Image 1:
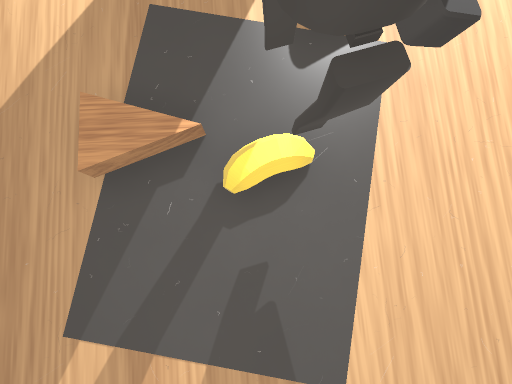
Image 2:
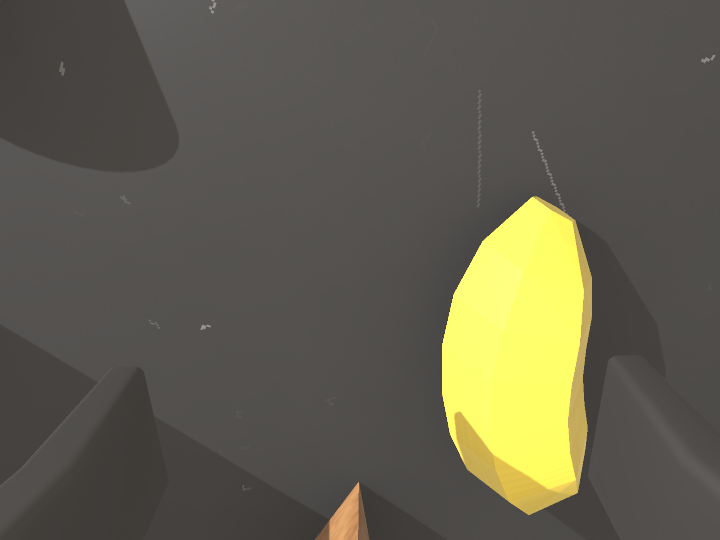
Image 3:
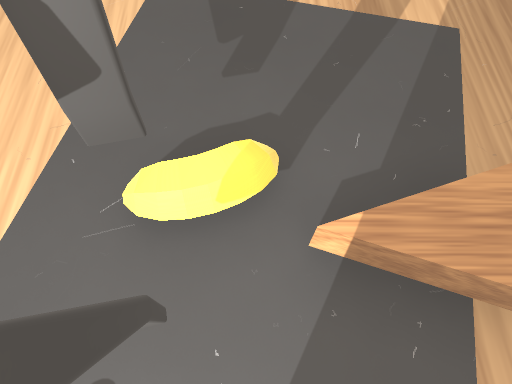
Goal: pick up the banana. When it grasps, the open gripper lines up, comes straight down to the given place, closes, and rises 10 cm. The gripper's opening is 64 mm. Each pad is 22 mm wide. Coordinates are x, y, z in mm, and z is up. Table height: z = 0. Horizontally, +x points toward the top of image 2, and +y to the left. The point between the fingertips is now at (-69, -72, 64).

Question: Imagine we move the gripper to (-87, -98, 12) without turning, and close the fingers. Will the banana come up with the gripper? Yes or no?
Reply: Yes
